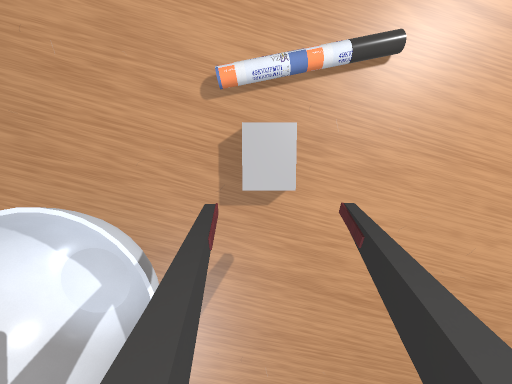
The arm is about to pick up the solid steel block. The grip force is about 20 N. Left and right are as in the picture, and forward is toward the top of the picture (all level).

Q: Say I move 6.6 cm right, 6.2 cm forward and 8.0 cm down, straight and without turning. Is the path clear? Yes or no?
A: No

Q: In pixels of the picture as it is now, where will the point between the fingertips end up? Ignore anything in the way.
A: (346, 117)

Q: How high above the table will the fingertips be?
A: -0.6 cm

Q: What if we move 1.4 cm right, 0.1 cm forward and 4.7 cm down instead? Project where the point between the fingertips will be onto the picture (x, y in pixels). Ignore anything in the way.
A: (290, 193)

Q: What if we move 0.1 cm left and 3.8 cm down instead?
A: (270, 197)
